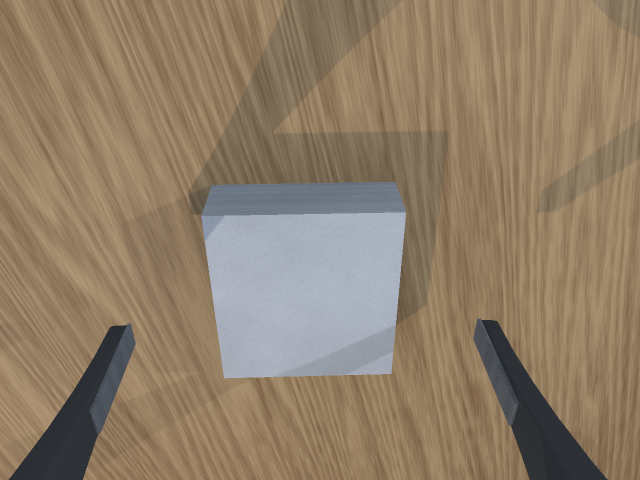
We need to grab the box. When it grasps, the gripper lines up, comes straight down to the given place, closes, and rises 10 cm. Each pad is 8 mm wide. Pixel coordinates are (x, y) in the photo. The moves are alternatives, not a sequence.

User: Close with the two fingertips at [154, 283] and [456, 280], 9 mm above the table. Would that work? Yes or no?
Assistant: Yes

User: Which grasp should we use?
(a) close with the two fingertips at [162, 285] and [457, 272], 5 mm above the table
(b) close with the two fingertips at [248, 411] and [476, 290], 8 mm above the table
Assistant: (a)

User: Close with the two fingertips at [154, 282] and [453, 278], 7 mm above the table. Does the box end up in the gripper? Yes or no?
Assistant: Yes

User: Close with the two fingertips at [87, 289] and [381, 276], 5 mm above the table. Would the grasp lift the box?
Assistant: No

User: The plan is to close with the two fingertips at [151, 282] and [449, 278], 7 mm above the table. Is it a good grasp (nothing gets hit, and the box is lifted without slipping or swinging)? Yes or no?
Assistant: Yes

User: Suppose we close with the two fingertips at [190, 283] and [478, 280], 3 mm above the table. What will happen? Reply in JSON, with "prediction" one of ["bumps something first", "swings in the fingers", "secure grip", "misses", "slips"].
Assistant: {"prediction": "secure grip"}

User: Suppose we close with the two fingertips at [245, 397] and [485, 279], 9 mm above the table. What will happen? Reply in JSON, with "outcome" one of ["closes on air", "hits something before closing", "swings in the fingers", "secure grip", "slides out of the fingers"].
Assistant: {"outcome": "slides out of the fingers"}

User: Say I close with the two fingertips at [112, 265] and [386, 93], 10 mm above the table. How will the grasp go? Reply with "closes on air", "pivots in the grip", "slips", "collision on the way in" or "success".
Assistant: slips

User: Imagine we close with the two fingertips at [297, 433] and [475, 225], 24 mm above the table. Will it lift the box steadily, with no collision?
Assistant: No.

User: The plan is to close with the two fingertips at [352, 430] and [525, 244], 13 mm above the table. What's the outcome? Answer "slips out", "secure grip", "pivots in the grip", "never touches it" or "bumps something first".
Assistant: never touches it

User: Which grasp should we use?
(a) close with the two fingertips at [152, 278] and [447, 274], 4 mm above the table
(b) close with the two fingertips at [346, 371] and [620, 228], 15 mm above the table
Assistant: (a)
